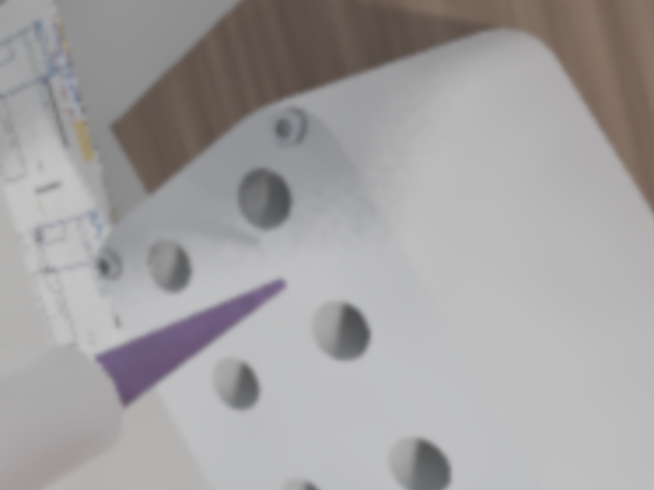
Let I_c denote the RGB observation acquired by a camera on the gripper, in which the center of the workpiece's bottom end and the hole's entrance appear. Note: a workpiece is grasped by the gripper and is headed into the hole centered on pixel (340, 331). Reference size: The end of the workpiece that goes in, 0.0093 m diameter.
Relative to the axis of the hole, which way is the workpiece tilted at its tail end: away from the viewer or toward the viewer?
Away
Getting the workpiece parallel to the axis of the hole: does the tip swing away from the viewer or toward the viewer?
Away
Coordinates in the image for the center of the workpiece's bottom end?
(281, 283)
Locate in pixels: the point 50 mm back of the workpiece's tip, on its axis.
(42, 419)
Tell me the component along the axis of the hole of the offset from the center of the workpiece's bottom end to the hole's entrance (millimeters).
10 mm
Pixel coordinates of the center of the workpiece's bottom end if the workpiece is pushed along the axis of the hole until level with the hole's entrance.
(320, 265)
